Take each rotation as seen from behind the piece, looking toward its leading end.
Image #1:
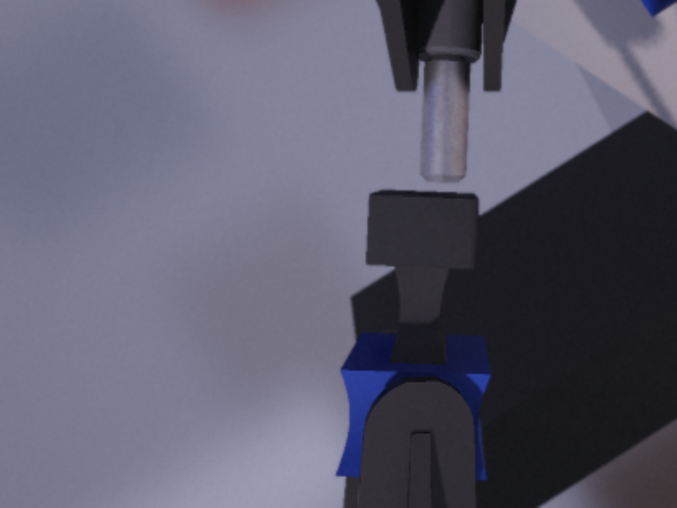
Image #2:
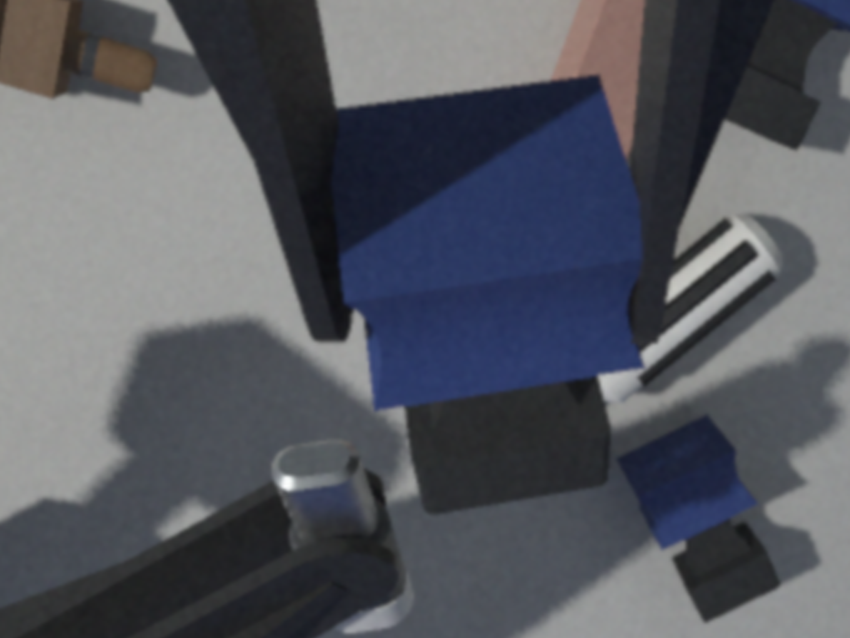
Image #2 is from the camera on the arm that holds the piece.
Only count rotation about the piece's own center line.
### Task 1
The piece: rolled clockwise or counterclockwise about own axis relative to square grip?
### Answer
counterclockwise
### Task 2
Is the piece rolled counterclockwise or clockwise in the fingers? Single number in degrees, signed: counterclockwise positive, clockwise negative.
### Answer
10
